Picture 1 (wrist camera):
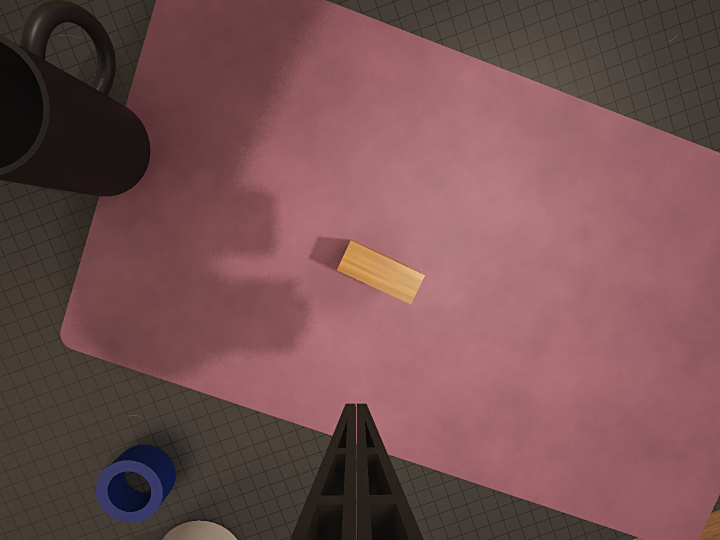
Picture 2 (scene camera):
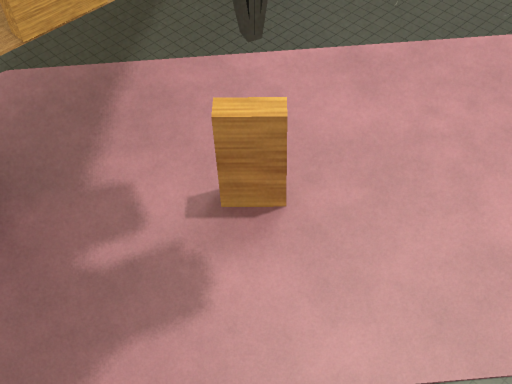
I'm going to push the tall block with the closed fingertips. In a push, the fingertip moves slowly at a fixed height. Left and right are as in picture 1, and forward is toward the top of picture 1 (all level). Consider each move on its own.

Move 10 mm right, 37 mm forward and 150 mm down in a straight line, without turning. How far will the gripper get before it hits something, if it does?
About 102 mm

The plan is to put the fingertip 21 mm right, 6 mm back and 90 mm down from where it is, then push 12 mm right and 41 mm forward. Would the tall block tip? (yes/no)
yes
